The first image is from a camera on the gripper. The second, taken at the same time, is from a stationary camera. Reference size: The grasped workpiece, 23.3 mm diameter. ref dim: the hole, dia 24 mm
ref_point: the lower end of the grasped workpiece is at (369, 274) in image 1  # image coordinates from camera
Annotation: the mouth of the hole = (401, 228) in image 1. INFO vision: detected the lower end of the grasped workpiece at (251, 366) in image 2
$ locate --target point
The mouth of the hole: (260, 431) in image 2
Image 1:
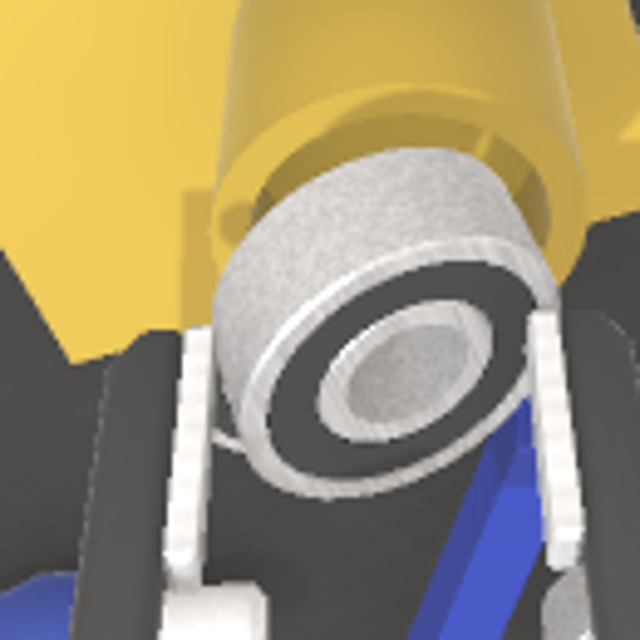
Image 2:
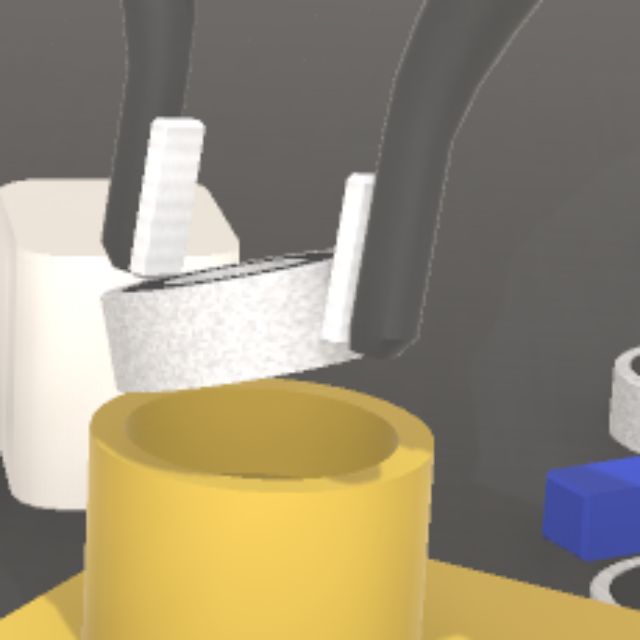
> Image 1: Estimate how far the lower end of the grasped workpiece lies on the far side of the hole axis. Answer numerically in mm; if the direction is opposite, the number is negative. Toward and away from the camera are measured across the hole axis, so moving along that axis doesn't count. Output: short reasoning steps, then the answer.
Image 1: leading end at (369, 274), hole at (401, 228)
Image 2: leading end at (251, 366), hole at (260, 431)
Let g be the gap along the axis, d the offset away from image 1's camera, and s the offset to the right in image 1
s ≈ -2.5 mm
In image 1 it looks 2.9 mm out along the axis: 0.75 g + 0.66 d + 0.01 s = 2.9
In image 2 it looks -1.1 mm across the axis (right is positive): 0.69 d - 0.73 s = -1.1
Solving: g = 7.6 mm, d = -4.2 mm
So: -4.2
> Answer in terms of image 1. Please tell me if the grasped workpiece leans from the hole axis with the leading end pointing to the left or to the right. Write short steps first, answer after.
Leading end at (369, 274)
10 mm back along its center line: (416, 395)
If it were straight, that would be at (371, 404)
The difference has a component of 46.1 px to the right
At about 15.03 px/mm, that's 46.1 / 15.03 = 3.1 mm
Its back end leans asin(3.1 / 10) = 18° that way, so its leading end points to the left
So: left
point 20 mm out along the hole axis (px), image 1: (411, 480)
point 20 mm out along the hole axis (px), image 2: (272, 213)
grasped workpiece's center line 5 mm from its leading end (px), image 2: (241, 309)
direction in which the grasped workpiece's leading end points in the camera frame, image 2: [0.18, 0.98, 0.04]
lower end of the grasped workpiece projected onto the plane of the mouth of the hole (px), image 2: (246, 449)
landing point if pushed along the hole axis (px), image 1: (367, 190)
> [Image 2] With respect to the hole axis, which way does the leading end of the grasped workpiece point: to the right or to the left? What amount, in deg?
right, 13 degrees
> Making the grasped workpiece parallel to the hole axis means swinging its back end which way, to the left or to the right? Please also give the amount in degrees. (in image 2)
right, 13 degrees
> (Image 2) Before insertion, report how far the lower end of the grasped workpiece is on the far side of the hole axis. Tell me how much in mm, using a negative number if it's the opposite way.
-4.9
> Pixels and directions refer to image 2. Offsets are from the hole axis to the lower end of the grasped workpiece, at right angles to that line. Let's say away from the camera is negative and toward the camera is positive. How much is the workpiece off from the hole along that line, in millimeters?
+4.9 mm
